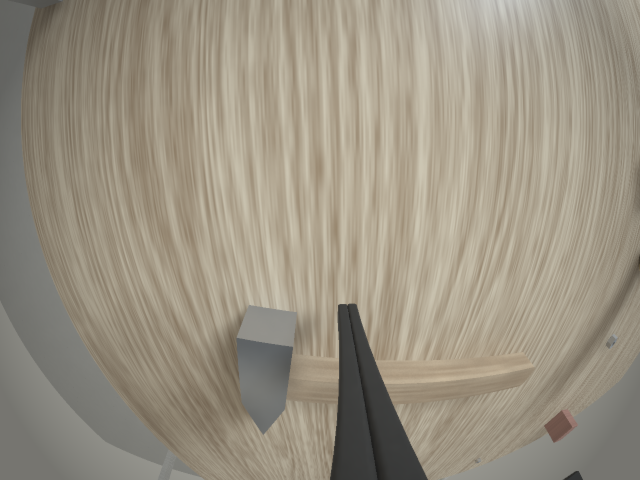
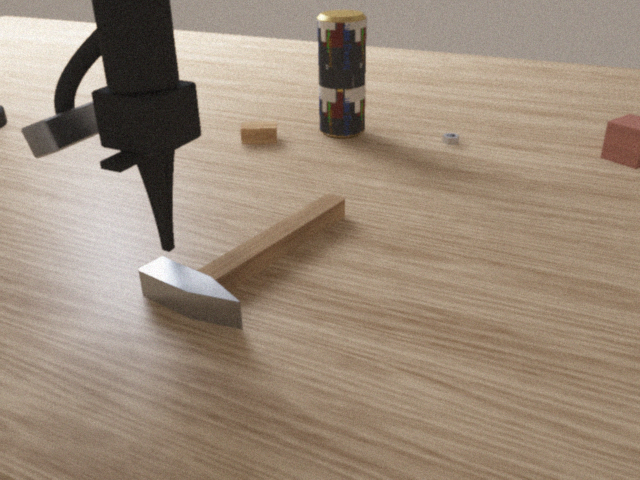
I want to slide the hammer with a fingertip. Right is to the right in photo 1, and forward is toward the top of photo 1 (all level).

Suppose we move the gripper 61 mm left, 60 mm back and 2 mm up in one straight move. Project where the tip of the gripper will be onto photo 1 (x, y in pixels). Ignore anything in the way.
(225, 396)

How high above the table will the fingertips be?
17 mm

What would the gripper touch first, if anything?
The hammer

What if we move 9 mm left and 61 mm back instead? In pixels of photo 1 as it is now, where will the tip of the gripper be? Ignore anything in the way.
(321, 399)
